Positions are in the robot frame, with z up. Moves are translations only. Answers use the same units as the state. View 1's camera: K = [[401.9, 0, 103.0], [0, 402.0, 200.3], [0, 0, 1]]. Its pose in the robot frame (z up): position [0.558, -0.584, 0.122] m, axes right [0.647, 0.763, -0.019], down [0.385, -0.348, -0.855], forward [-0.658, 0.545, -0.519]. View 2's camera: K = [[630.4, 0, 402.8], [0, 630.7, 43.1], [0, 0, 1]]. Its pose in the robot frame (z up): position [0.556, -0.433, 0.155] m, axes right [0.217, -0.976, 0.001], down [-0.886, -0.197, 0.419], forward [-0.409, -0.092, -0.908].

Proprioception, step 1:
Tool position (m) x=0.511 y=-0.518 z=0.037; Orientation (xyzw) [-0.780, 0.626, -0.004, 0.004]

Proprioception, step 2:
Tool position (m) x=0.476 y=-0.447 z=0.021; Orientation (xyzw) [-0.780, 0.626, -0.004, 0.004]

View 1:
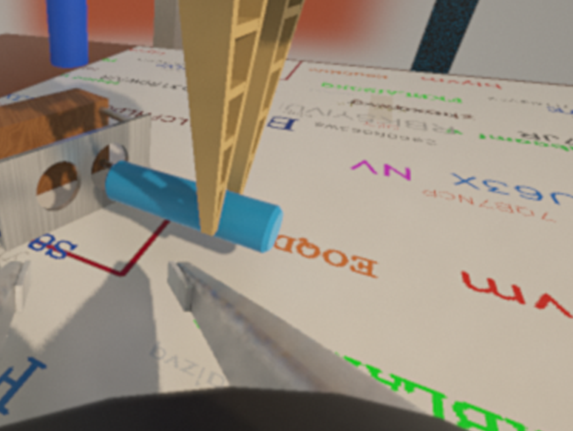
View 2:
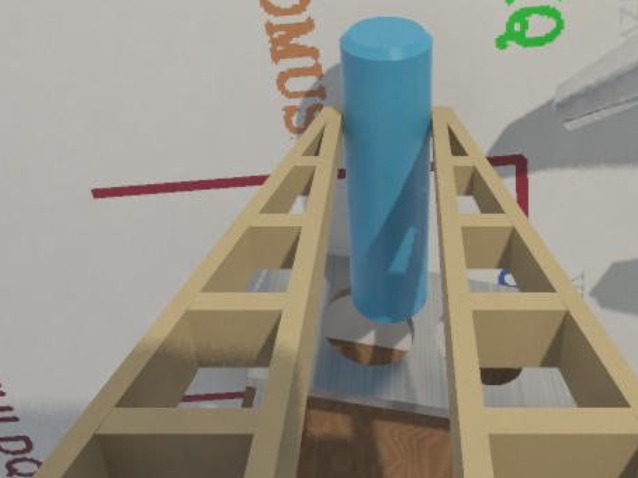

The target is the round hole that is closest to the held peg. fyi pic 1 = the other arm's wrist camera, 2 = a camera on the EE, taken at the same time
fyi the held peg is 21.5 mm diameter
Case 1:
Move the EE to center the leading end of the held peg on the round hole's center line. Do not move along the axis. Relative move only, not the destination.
x=0.000 y=0.004 z=0.003
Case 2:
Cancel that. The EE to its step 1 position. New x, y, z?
x=0.511 y=-0.518 z=0.037
